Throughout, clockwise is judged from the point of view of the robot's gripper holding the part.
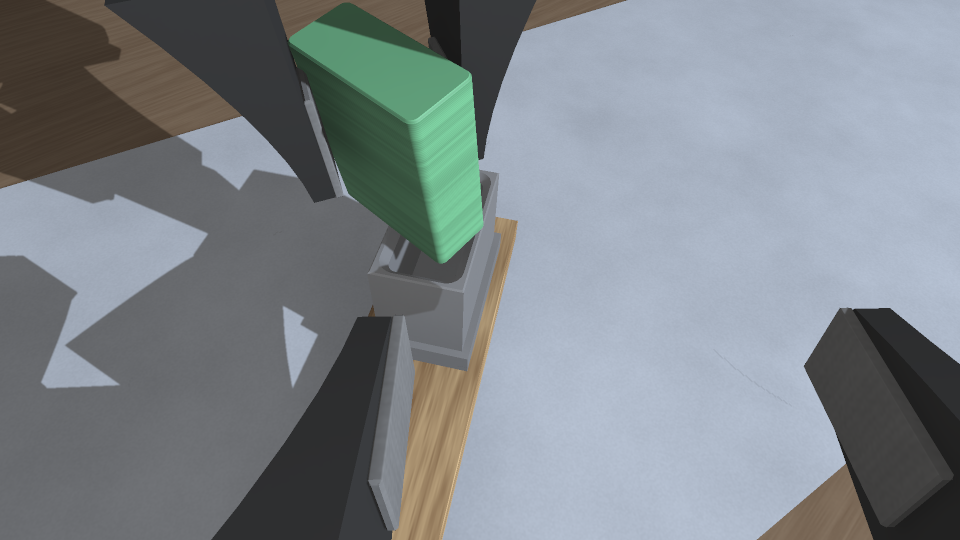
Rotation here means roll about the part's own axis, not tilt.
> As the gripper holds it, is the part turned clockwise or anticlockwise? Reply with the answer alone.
anticlockwise
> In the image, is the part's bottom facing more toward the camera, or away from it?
away
